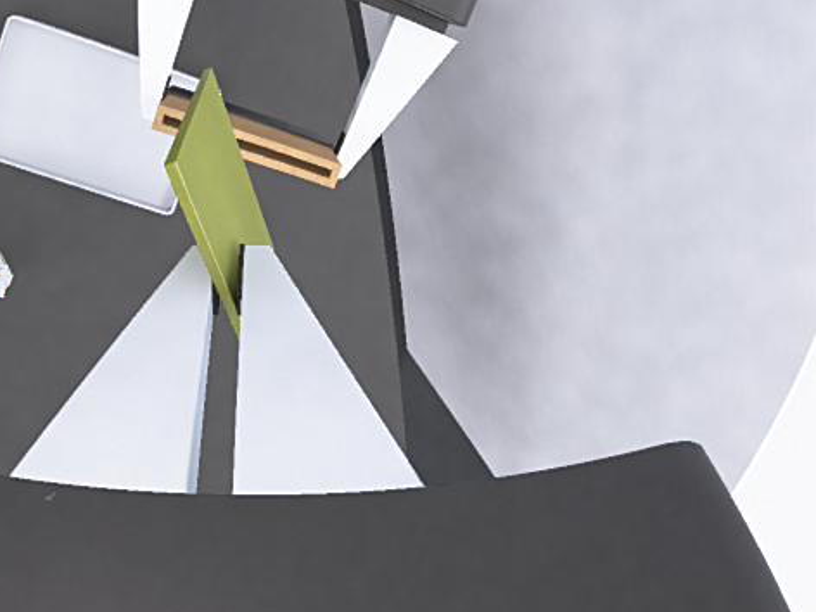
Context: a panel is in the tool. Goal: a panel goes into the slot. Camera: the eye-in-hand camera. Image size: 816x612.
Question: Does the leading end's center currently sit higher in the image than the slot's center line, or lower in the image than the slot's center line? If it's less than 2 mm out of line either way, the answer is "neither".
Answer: neither

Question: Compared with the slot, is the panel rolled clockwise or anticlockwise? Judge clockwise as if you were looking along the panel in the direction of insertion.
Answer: Clockwise

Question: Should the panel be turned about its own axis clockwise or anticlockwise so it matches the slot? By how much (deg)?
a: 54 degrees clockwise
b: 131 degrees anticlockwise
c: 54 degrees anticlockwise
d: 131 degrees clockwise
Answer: c

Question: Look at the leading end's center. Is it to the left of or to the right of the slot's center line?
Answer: Left

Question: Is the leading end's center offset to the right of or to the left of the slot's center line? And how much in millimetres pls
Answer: Left, 2.7 mm

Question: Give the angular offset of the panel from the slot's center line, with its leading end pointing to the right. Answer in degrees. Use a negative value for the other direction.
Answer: 3

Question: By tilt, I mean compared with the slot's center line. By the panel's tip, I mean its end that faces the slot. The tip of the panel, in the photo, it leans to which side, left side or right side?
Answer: right

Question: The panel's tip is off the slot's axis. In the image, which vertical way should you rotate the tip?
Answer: Down

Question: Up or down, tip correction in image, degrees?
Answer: Down 9°

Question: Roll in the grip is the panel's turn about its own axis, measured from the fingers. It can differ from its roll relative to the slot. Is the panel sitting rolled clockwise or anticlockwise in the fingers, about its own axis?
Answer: Anticlockwise

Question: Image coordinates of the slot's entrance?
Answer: (248, 146)

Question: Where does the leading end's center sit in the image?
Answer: (241, 164)

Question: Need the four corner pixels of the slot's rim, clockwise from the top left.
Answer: (163, 114), (332, 170), (329, 178), (161, 123)

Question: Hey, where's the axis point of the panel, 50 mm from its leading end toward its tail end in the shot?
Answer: (234, 246)

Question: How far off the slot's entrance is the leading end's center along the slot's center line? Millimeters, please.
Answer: Unclear from nearly end-on: about 26 to 47 mm. A look from the side would help.

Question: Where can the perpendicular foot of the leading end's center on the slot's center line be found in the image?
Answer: (249, 167)

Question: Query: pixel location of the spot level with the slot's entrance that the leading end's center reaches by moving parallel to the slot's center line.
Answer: (240, 144)
